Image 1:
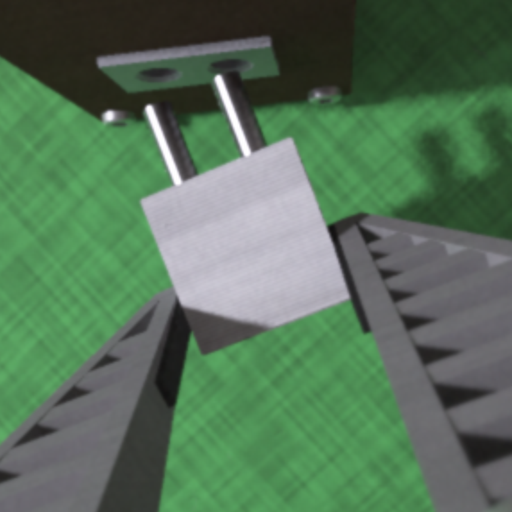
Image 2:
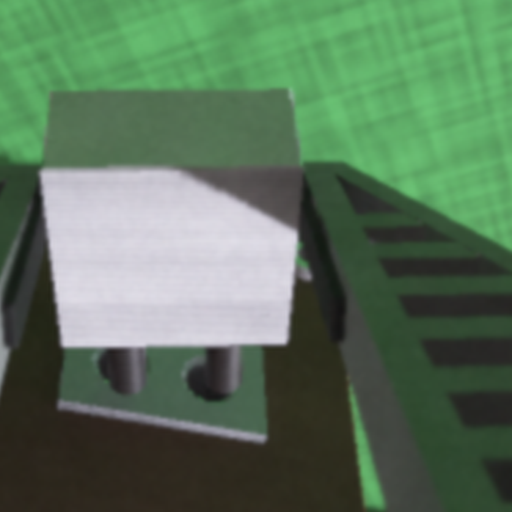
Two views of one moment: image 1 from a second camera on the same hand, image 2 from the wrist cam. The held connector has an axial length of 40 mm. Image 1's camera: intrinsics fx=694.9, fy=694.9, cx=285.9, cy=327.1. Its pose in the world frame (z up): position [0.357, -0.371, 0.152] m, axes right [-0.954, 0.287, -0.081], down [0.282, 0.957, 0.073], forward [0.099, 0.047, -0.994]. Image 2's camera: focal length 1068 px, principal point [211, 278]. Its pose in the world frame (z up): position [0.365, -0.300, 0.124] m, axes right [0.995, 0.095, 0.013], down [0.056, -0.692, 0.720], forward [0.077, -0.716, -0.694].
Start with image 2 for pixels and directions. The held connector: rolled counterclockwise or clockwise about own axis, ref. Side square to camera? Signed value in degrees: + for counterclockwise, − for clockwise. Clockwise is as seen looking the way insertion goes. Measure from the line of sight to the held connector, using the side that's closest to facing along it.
0.0
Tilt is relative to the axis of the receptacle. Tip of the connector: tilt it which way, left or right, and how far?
15.5° to the left
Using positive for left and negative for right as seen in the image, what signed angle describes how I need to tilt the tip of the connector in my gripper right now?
15.5°
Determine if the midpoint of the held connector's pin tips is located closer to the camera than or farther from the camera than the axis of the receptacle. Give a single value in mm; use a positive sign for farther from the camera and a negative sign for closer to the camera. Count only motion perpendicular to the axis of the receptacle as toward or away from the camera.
-5
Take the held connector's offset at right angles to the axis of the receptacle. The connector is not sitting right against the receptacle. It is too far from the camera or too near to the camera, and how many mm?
Too near to the camera, by 5 mm.
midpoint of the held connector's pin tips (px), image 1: [190, 93]
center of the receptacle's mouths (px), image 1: [194, 71]
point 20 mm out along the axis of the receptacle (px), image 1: [205, 192]
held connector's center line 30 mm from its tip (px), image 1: [259, 269]
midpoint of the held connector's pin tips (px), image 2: [175, 379]
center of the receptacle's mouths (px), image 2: [166, 371]
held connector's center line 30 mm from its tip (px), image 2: [173, 199]
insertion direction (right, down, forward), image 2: [-0.29, 0.67, 0.69]
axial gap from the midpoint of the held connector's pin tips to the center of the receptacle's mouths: 5 mm
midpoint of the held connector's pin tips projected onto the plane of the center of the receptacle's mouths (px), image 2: [165, 402]
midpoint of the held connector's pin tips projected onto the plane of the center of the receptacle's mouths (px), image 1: [187, 61]
